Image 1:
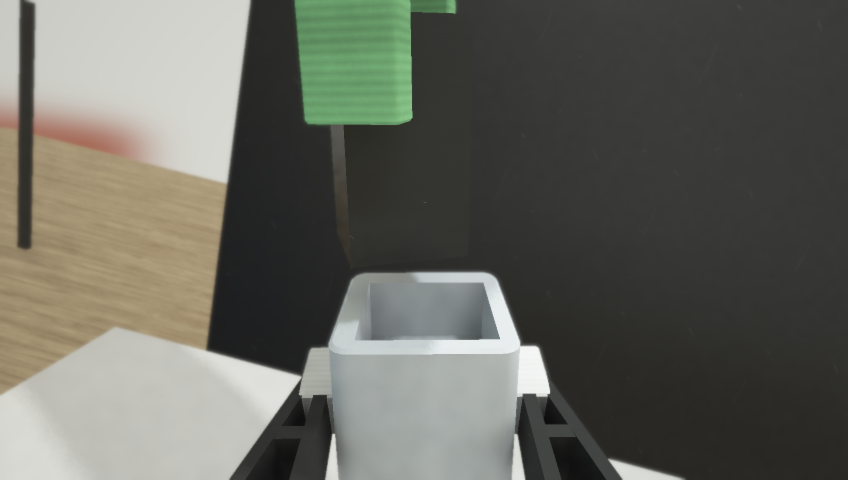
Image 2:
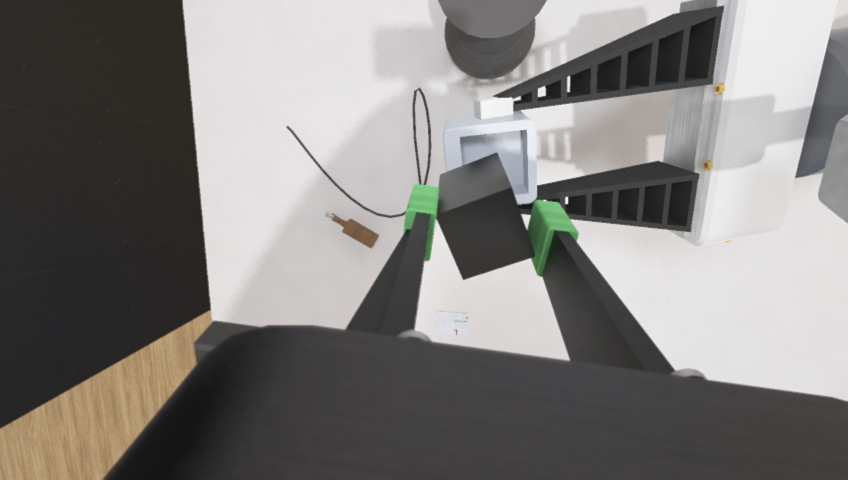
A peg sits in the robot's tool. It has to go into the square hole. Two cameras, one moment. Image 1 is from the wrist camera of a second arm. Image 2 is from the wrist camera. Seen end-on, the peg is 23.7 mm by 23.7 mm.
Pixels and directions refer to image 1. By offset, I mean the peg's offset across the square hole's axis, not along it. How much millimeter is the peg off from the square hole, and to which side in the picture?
6 mm to the left

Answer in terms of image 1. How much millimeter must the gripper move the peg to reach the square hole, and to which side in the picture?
6 mm to the right

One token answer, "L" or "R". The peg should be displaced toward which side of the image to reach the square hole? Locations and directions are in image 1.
R

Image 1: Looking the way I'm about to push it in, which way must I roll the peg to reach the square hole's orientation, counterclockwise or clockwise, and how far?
Clockwise, 16°.

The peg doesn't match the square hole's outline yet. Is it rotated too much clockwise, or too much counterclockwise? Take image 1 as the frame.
It's rotated too much counterclockwise.

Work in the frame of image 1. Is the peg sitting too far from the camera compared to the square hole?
Yes

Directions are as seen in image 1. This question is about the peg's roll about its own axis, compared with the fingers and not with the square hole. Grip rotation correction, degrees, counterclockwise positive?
-29°

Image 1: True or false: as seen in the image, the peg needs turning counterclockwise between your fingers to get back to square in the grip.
False
